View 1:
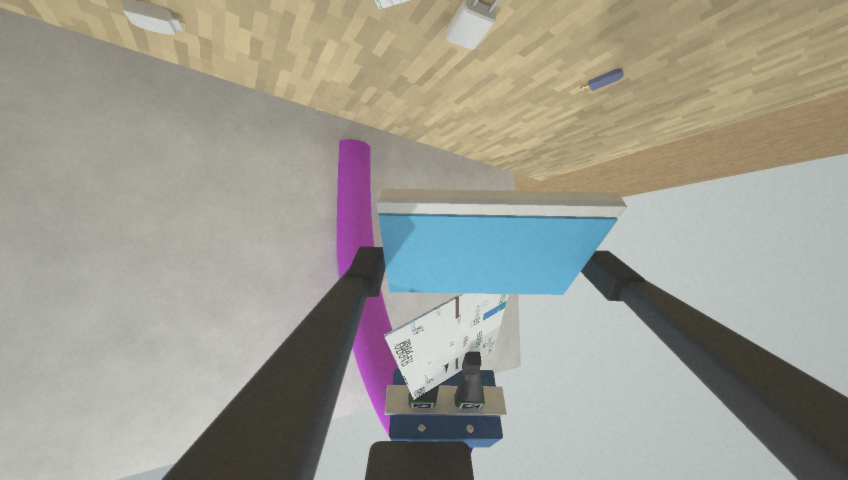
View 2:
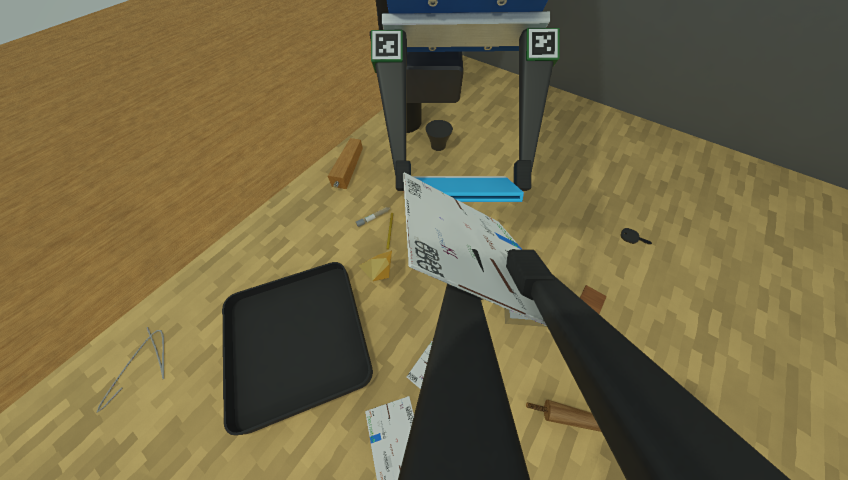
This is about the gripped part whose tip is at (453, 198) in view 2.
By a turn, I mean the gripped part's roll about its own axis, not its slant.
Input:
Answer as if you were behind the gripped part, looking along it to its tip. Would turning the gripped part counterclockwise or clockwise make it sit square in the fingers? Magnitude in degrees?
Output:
29° counterclockwise
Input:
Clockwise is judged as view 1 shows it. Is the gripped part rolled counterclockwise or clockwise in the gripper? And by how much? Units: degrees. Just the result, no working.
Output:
29° counterclockwise
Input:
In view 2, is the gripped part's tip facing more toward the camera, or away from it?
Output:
away
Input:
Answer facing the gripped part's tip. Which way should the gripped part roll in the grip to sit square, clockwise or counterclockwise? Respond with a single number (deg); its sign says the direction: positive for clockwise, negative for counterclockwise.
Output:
29
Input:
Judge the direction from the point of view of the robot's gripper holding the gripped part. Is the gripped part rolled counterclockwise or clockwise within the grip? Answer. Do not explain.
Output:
clockwise
